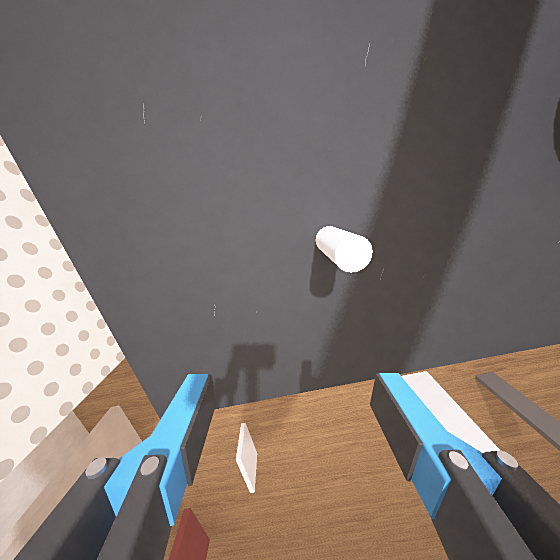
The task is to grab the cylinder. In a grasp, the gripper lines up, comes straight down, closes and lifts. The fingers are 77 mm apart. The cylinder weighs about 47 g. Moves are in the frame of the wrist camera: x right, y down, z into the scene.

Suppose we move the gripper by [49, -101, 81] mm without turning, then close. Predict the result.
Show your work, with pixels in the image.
Open fingertips: [300, 224] and [387, 225]
Their height above the table: 52 mm
Way in: clear.
The fingers overlap it by 29 mm from their tips.
They meet a corner or a slope.
That's too steep for friction to hold.
Answer: It slips out as the fingers close.
